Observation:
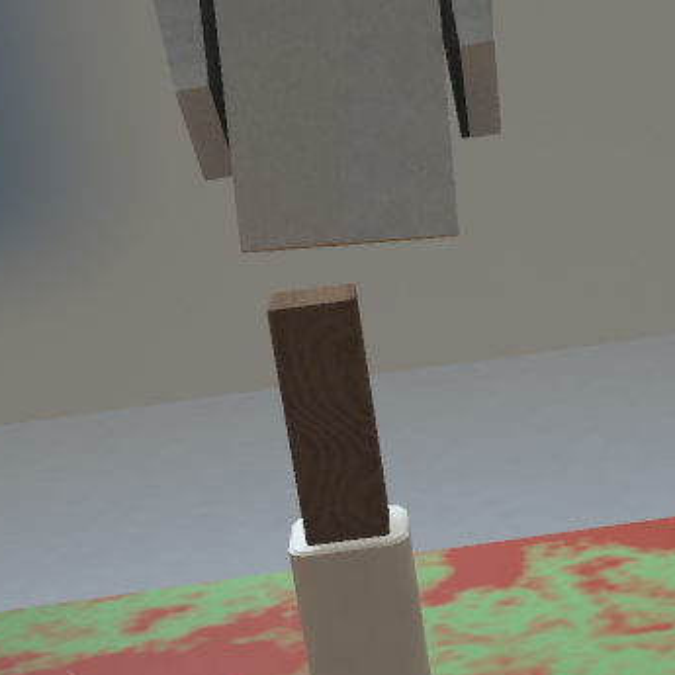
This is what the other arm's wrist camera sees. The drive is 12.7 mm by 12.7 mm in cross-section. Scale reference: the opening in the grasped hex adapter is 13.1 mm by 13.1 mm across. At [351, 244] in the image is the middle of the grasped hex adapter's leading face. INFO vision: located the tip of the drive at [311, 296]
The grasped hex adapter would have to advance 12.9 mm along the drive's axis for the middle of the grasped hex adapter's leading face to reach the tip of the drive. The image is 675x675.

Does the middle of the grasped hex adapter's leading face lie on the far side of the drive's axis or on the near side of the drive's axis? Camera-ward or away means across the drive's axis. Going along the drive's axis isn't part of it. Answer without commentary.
near side
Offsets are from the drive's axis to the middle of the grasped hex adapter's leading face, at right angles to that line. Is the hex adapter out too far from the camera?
No
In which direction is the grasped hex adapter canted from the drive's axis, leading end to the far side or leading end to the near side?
near side
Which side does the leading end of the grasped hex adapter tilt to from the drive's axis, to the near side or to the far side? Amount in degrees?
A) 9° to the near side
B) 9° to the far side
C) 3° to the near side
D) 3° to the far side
A
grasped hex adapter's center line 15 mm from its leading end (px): [340, 119]
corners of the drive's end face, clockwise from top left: [271, 293], [355, 282], [354, 299], [266, 310]
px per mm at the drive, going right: 6.9
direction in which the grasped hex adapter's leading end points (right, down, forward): [0.08, 0.98, 0.20]
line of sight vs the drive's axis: 79°
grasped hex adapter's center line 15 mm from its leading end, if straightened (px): [333, 120]
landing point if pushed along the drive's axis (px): [367, 346]
